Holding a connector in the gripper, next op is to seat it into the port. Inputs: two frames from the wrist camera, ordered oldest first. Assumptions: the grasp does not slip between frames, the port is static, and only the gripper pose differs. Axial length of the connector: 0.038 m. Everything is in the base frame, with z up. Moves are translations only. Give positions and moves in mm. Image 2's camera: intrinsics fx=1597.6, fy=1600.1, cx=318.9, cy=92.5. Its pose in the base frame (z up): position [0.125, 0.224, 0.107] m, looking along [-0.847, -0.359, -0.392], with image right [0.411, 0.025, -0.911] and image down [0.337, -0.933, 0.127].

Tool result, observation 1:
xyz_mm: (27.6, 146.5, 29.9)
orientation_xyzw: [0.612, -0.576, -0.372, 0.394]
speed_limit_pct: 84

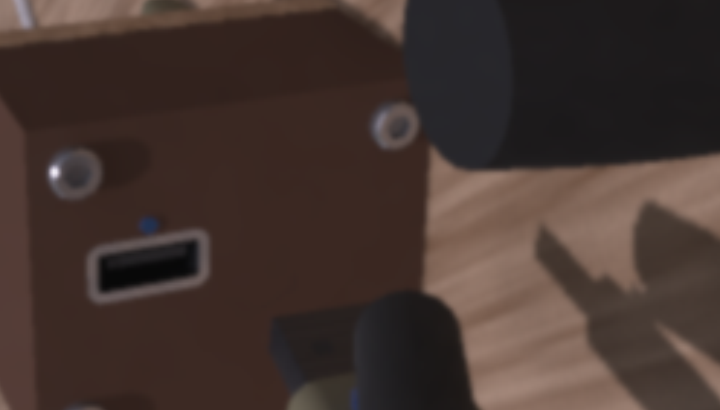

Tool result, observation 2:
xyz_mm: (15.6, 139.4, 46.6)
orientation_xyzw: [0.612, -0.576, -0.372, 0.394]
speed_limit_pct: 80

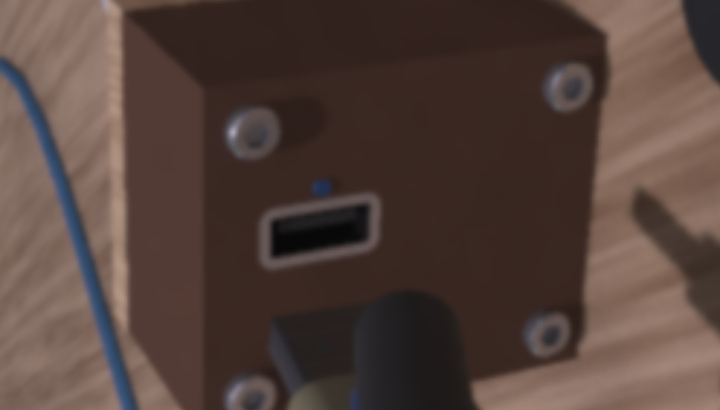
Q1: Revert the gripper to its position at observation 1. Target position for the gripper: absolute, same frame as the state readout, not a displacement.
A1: (27.6, 146.5, 29.9)
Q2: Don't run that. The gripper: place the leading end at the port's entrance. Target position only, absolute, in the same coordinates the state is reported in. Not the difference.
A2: (-5.6, 138.6, 37.5)
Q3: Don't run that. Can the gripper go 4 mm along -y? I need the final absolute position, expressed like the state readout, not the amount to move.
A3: (15.6, 135.4, 46.6)
